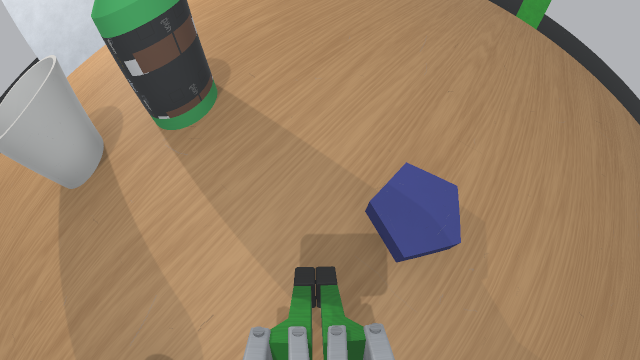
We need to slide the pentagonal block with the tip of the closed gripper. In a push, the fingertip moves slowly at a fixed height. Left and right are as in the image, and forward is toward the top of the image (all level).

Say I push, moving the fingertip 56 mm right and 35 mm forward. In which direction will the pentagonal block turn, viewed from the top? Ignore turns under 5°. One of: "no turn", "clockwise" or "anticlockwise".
no turn

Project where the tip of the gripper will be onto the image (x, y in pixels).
(409, 217)

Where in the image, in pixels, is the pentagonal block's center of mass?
(417, 213)

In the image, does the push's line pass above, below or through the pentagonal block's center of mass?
Through it
